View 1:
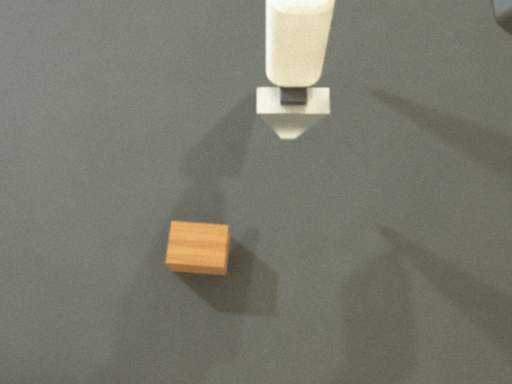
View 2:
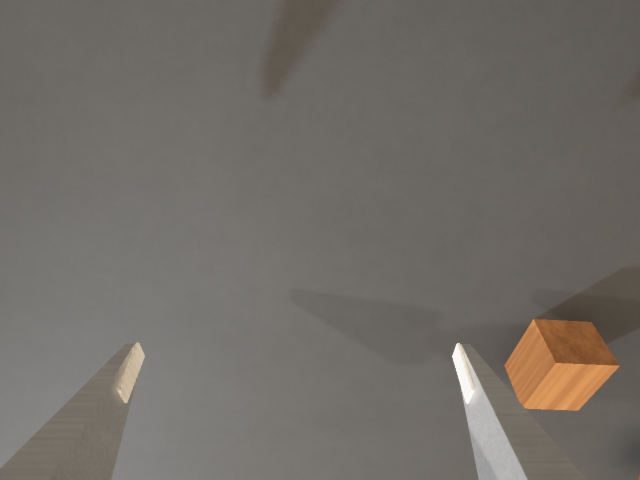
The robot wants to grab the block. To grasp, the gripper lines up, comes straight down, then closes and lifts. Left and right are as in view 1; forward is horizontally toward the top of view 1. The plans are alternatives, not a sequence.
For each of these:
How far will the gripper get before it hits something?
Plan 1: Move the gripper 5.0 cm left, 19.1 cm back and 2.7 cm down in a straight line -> About 16.2 cm
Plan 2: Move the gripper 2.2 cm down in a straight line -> All the way
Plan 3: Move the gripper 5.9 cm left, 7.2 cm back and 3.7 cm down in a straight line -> About 7.0 cm
